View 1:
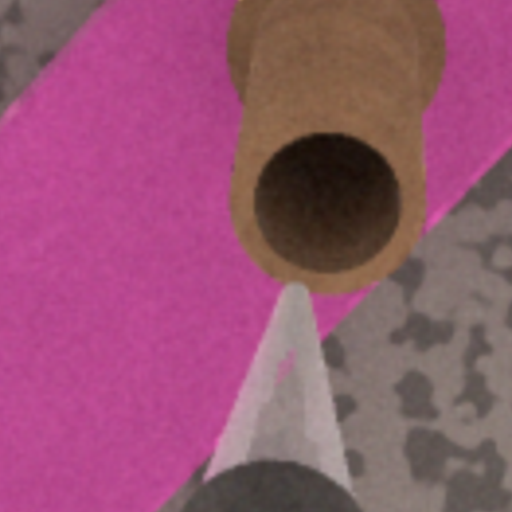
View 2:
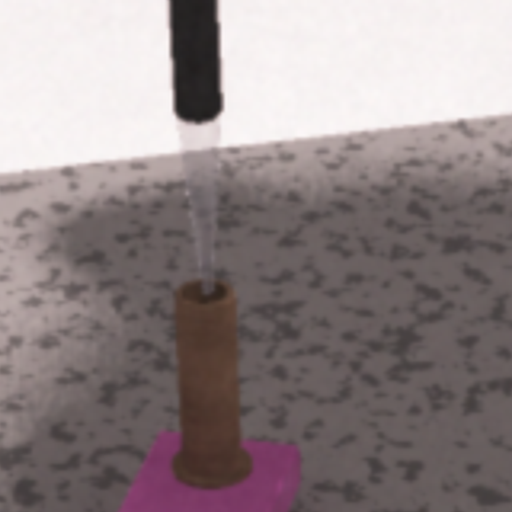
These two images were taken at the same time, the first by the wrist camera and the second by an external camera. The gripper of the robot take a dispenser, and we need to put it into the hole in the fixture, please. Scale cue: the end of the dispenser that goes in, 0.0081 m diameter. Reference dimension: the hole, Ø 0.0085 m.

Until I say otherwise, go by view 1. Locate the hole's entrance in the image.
[327, 203]
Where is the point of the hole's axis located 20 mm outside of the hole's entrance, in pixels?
[321, 320]
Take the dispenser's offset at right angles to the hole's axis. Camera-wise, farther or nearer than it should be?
Farther
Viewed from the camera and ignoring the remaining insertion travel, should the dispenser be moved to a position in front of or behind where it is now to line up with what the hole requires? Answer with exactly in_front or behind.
in_front
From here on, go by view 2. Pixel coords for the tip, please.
[207, 292]
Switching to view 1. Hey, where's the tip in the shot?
[295, 295]
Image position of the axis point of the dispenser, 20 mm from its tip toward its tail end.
[284, 421]
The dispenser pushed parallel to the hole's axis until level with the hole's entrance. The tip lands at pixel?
[296, 280]
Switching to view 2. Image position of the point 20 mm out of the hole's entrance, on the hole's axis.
[200, 194]
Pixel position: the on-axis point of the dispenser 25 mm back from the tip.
[201, 168]
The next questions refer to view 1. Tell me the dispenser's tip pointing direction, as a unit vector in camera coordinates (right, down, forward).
[0.07, -0.30, 0.95]
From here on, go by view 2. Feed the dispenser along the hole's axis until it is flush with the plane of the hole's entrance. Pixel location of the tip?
[207, 305]
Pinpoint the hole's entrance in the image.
[204, 292]
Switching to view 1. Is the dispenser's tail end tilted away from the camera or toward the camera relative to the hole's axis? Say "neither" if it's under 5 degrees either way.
neither
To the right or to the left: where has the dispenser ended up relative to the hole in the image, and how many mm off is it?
To the left, 1.5 mm
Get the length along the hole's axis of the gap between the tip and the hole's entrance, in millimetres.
2.6 mm
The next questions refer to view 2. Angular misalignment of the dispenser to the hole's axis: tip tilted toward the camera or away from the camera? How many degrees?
toward, 1 degree
